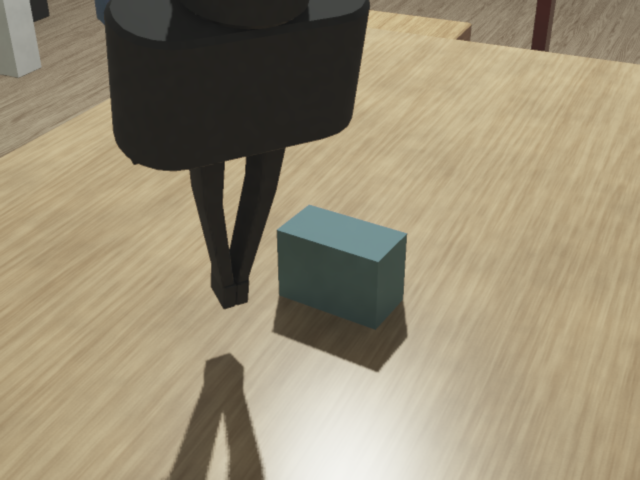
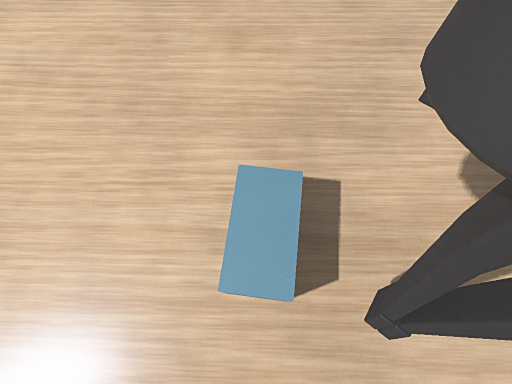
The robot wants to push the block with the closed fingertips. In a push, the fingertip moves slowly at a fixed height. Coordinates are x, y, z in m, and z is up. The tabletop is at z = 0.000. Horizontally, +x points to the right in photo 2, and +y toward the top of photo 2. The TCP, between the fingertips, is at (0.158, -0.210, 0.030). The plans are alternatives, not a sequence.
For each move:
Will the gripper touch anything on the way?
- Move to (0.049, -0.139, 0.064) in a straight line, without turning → Yes.
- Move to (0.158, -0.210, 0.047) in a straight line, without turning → No.
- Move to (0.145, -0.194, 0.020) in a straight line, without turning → No.
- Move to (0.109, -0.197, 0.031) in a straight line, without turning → Yes.
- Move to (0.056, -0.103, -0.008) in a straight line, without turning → Yes.
